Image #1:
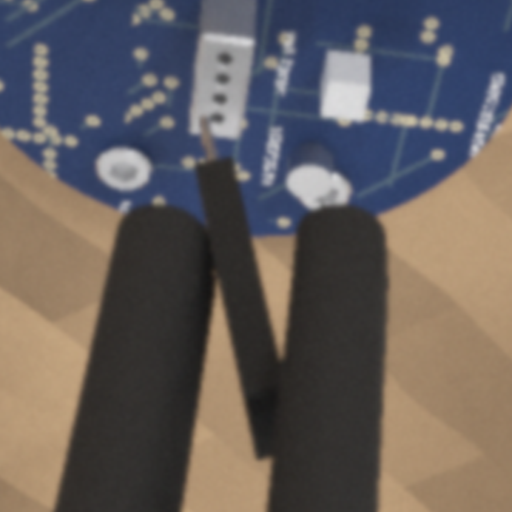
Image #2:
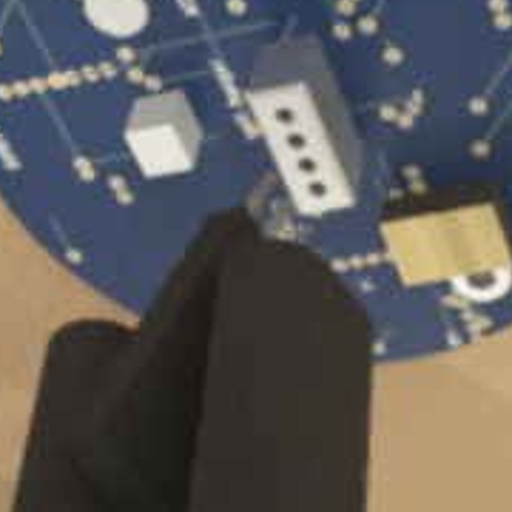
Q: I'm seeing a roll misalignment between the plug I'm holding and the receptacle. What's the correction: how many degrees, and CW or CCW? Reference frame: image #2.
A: 13° CW

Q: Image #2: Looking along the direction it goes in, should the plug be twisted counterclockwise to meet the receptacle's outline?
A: No.

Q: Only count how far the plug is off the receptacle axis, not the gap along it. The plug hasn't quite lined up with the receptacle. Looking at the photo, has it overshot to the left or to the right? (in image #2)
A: It has overshot to the right.

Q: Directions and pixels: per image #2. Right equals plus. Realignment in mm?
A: -0.7 mm

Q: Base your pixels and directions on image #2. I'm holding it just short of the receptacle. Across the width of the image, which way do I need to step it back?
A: To the left.

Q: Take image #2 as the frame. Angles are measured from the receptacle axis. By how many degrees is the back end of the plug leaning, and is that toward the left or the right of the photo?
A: 13°, toward the left.
